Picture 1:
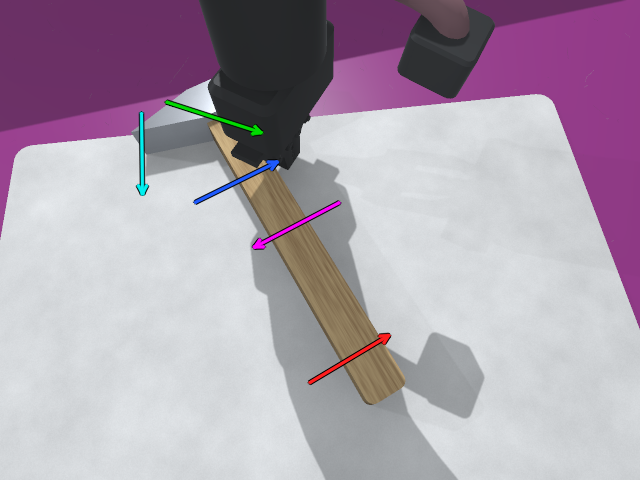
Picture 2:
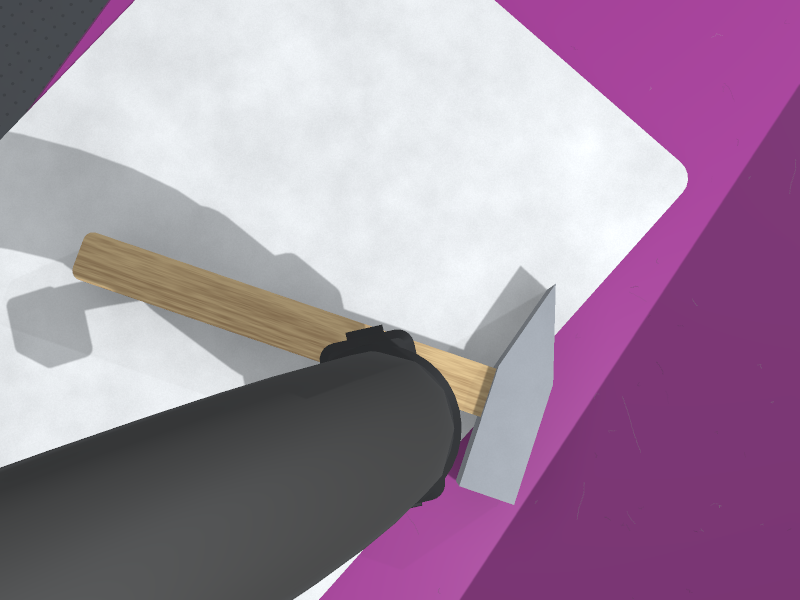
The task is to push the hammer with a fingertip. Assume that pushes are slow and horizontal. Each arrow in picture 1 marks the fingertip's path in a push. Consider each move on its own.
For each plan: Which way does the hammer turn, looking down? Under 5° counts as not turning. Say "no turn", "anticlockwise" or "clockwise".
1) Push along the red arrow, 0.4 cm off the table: anticlockwise
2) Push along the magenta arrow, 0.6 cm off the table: clockwise
